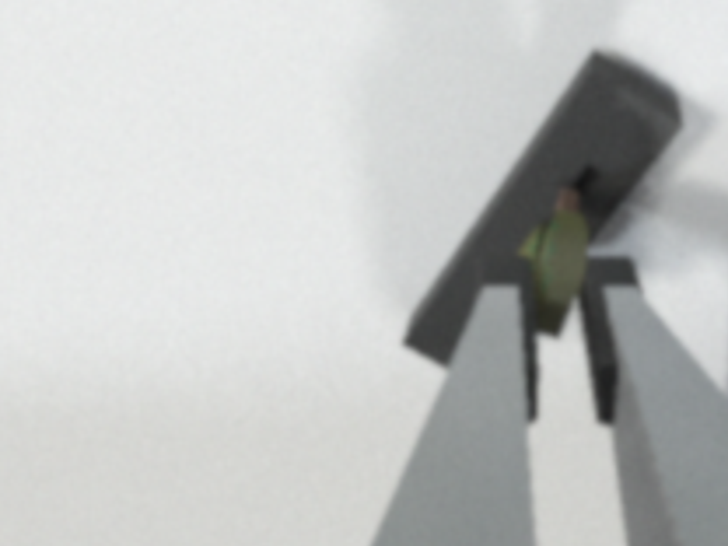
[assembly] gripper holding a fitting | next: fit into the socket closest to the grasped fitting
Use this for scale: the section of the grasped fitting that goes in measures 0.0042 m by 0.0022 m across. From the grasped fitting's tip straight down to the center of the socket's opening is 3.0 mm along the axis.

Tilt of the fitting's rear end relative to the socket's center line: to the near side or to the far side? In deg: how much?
0°
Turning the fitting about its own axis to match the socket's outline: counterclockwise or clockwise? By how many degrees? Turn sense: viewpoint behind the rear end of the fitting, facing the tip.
Hard to tell from this view: probably between 35° clockwise and 4° clockwise. I'd look again from closer, or from another side.
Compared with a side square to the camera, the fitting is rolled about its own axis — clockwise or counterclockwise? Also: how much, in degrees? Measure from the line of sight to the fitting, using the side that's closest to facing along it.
Hard to tell from this view: somewhere between 23° clockwise and 8° counterclockwise. A closer look or another angle would help.
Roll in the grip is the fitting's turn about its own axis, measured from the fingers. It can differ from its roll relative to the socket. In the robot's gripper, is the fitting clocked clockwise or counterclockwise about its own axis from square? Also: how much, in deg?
Can't tell exactly from this view: somewhere between 20° clockwise and 11° counterclockwise. A closer look or another angle would help.
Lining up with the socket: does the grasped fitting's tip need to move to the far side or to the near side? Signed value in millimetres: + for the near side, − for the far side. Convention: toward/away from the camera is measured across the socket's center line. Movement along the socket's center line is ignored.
2.4
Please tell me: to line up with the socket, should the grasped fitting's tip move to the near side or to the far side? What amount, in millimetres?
2.4 mm to the near side
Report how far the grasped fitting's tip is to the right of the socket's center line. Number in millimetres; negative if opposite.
-2.5
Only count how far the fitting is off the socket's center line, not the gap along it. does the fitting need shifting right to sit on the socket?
yes
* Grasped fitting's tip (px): (566, 202)
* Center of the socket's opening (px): (586, 179)
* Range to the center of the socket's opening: 13.7 cm
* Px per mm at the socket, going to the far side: 6.4
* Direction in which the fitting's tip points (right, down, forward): [0.16, -0.56, 0.81]
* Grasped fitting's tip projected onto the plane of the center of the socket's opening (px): (567, 193)
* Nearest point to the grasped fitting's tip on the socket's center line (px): (585, 188)
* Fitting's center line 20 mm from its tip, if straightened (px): (558, 275)
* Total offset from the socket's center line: 3.5 mm
